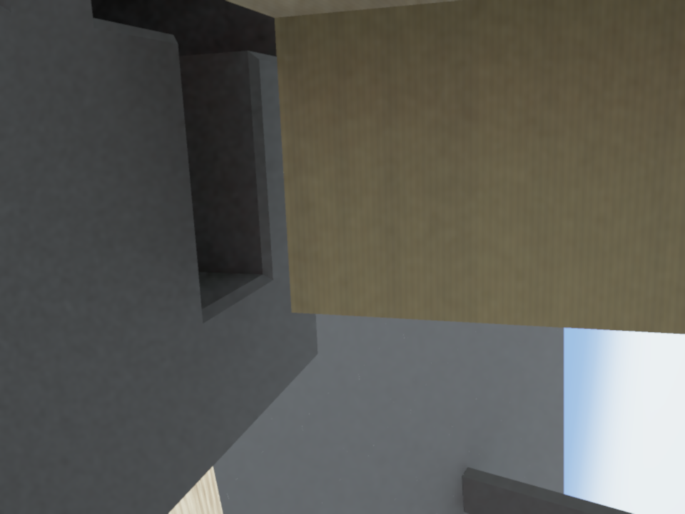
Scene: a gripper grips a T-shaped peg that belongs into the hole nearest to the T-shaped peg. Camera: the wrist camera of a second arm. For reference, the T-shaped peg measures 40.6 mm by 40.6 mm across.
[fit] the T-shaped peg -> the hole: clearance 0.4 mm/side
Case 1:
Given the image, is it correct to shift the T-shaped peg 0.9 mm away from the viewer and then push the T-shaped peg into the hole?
Yes. It's already straight, so go ahead.
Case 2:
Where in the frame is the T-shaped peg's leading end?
(308, 107)
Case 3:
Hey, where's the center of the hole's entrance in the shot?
(228, 114)
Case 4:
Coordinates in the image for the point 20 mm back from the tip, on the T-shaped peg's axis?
(502, 98)
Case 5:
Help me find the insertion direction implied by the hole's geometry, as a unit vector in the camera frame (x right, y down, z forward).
[-0.95, -0.03, 0.30]
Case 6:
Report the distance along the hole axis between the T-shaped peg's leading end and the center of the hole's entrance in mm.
10.0 mm
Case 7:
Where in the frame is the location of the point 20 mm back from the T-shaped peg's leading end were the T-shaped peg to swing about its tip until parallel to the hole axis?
(502, 98)
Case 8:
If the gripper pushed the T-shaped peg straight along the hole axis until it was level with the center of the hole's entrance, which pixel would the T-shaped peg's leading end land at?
(224, 111)
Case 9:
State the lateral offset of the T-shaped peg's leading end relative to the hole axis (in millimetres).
0.9 mm
